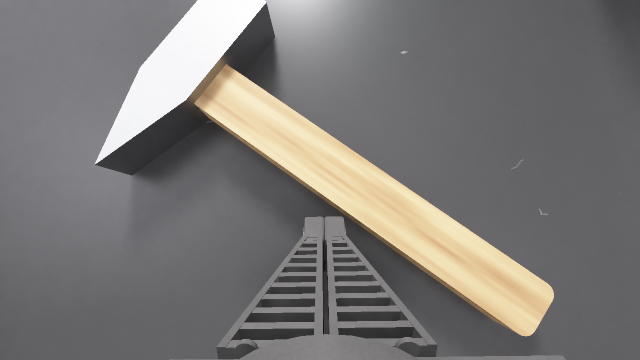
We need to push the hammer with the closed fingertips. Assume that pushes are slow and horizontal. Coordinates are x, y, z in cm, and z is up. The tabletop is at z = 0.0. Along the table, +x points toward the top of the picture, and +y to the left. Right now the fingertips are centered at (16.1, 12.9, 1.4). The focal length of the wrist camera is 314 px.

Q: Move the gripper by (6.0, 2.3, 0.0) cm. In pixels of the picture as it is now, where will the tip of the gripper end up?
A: (281, 117)

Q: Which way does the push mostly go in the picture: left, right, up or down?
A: up

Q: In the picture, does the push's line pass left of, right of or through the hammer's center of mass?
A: Right of it

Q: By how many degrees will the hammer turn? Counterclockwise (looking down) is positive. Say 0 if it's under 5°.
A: 27

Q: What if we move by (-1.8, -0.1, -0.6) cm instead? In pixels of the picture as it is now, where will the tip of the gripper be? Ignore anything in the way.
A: (326, 268)
